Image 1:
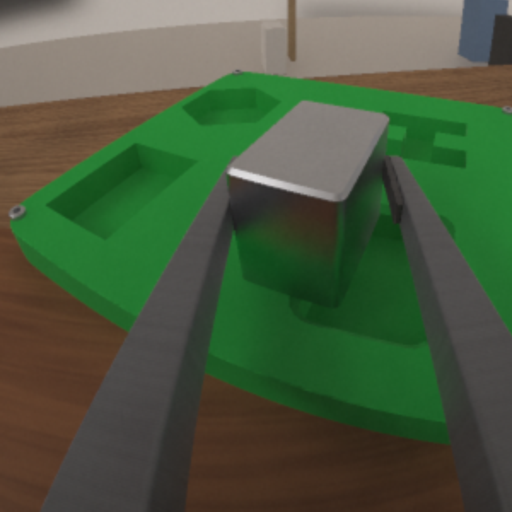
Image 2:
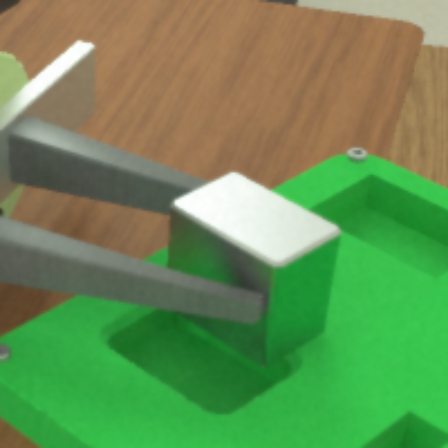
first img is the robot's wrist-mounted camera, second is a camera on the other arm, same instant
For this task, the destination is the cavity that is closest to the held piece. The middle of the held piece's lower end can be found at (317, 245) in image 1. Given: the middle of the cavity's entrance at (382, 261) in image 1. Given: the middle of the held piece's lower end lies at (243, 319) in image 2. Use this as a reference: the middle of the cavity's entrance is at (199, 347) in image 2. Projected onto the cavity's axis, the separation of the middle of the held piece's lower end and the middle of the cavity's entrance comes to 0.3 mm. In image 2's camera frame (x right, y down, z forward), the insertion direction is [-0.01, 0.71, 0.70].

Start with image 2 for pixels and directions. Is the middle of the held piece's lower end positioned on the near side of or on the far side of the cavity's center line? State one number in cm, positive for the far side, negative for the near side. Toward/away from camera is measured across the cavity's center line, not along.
1.21
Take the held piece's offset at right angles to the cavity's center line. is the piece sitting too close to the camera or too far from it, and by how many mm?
too far from the camera, 12.1 mm
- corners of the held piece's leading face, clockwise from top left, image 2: (166, 306), (224, 274), (322, 332), (264, 368)
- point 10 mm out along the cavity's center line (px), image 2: (202, 313)
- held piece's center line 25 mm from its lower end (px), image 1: (317, 154)
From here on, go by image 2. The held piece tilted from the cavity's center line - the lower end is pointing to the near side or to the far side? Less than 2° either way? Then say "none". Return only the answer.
none
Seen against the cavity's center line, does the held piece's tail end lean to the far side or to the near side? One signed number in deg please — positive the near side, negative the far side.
0
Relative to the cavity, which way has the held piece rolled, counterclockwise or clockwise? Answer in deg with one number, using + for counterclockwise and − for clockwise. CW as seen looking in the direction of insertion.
-1
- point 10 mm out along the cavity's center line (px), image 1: (386, 229)
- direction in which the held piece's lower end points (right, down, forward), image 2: [-0.01, 0.71, 0.70]
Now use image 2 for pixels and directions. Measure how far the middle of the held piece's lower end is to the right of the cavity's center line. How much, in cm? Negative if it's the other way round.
0.98
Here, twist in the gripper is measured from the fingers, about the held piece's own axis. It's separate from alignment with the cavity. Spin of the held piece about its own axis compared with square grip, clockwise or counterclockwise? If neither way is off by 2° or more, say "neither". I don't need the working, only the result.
clockwise
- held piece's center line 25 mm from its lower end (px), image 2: (253, 229)
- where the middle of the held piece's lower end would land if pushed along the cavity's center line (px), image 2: (243, 320)
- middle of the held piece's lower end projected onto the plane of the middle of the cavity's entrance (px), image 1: (317, 246)
